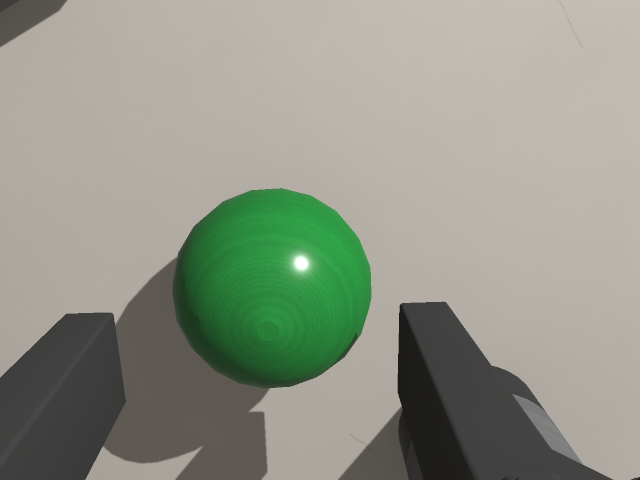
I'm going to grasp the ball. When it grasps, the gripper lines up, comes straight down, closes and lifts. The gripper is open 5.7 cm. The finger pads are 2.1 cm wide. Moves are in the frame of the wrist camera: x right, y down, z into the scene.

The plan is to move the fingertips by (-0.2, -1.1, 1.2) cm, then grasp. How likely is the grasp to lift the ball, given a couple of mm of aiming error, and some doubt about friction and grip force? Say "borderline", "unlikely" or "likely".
likely

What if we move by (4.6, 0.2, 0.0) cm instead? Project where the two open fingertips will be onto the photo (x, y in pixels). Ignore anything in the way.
(346, 366) and (621, 357)

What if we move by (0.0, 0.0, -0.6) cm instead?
(108, 365) and (402, 355)
